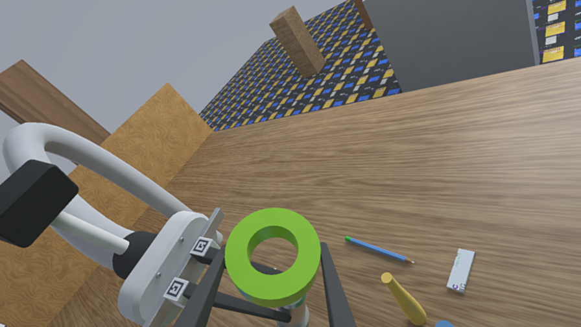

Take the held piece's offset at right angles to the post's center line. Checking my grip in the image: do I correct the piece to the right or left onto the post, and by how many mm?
Right, 7.5 mm
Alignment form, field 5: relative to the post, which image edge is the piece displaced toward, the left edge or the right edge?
Left edge
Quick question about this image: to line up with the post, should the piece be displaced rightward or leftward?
It should be displaced rightward.
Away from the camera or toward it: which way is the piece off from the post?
away
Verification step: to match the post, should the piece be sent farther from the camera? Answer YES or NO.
NO
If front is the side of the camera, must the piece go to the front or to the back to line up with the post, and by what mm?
To the front, 12.8 mm.
